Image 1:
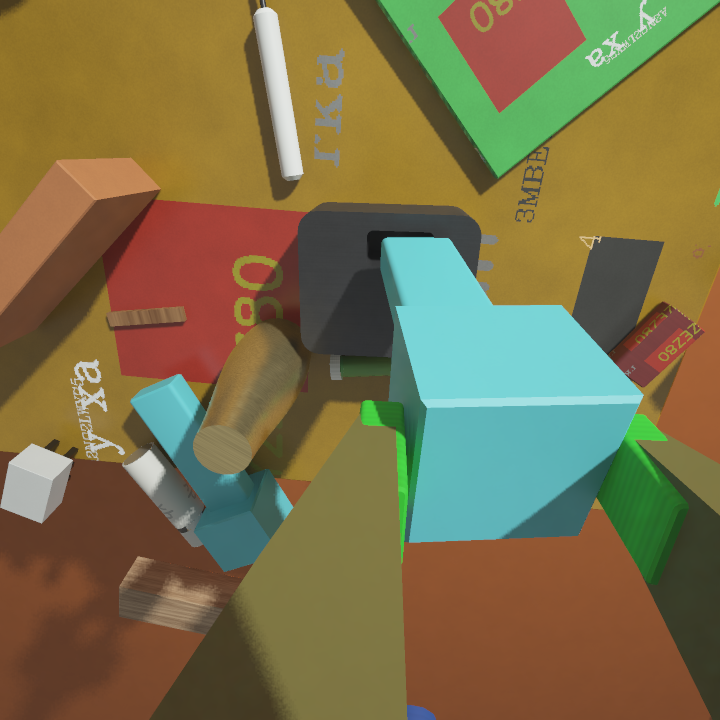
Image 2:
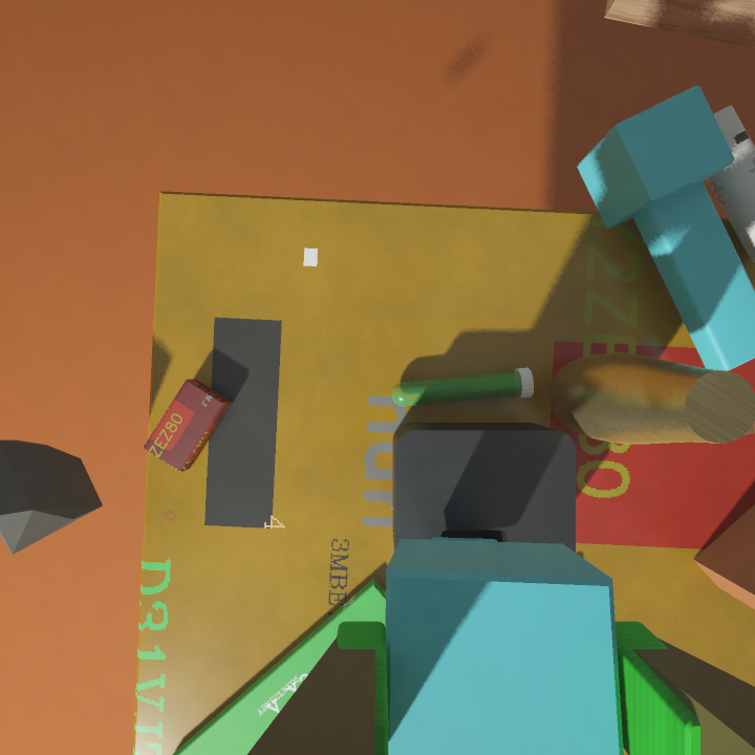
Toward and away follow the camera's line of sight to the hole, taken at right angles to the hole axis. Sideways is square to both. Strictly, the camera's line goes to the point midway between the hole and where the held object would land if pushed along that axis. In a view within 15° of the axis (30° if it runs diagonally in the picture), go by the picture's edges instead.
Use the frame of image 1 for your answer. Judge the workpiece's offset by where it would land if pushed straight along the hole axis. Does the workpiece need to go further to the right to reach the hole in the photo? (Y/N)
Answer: N
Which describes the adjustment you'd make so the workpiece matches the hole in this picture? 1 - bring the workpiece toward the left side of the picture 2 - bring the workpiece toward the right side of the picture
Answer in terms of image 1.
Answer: 1
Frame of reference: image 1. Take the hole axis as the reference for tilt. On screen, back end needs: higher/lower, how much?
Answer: Higher, 9°
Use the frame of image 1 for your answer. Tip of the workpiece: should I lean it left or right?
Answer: Right.
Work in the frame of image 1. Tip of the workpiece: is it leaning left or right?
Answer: Left.
